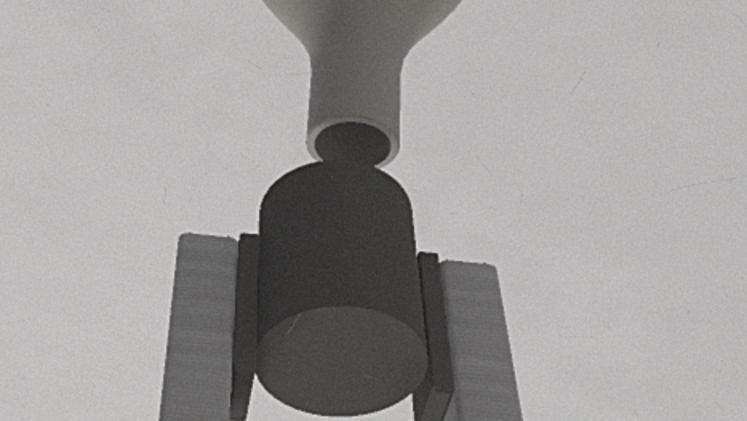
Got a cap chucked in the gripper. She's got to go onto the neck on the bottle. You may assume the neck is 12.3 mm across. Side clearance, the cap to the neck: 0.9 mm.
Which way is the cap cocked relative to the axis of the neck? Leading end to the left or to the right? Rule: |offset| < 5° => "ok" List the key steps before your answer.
Leading end at (335, 214)
20 mm back along its center line: (339, 343)
If it were straight, that would be at (327, 362)
The difference has a component of 11.2 px to the right
At about 9.09 px/mm, that's 11.2 / 9.09 = 1.2 mm
Its tail end leans asin(1.2 / 20) = 3° that way, so its leading end points to the left
Answer: ok
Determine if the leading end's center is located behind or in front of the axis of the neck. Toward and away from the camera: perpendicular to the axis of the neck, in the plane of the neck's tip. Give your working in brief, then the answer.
Leading end at (335, 214), neck at (352, 146)
Gap along the axis ≈ 13.2 mm
Pushed straight on, it lands at (339, 130)
Its miss has a component of 14.9 px toward the viewer
Scale that way ≈ 4.81 px/mm
Offset = 14.9 / 4.81 = 3.1 mm
Answer: In front
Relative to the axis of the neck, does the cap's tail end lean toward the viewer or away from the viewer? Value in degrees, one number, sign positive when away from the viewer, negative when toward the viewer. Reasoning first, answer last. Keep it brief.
Leading end at (335, 214)
20 mm back along its center line: (339, 343)
If it were straight, that would be at (327, 362)
The difference has a component of 16.0 px toward the viewer
At about 4.43 px/mm, that's 16.0 / 4.43 = 3.6 mm
Its tail end leans asin(3.6 / 20) = 10° that way, so its leading end points away from the viewer
Answer: -10
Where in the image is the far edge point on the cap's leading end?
(334, 267)
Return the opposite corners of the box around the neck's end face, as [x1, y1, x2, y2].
[305, 116, 399, 174]
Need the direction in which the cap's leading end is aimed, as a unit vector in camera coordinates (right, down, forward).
[0.03, -0.63, 0.77]
